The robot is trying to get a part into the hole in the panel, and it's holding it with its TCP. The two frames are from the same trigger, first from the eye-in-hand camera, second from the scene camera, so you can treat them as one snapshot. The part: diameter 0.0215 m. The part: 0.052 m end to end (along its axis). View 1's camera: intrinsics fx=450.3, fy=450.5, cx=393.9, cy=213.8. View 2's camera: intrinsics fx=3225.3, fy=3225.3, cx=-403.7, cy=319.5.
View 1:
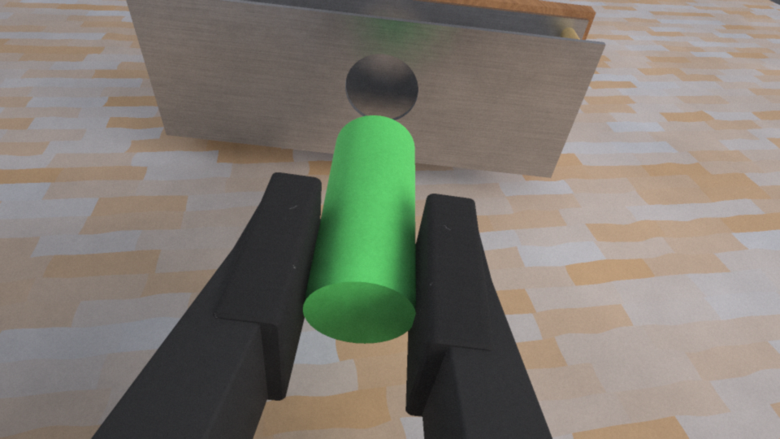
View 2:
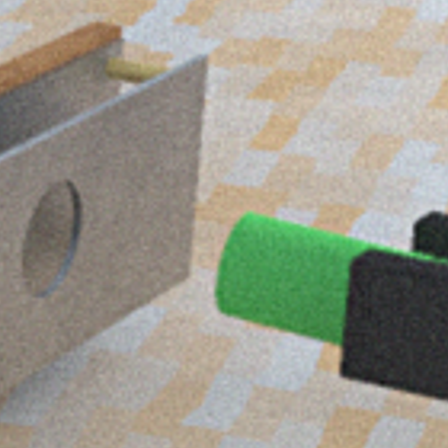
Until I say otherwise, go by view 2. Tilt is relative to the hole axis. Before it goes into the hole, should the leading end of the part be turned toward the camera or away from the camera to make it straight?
away

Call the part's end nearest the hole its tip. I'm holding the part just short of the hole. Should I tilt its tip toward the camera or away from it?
Away from the camera.

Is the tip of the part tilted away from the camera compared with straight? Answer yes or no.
no

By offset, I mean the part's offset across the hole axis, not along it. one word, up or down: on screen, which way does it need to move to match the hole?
down
